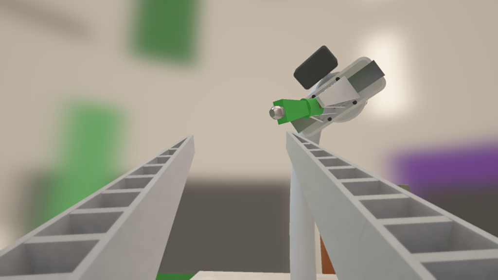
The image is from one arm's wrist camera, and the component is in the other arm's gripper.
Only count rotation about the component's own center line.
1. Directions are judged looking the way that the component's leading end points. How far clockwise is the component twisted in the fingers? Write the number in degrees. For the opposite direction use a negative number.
-21
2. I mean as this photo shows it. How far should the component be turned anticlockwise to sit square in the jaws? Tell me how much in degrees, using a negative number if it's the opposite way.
21
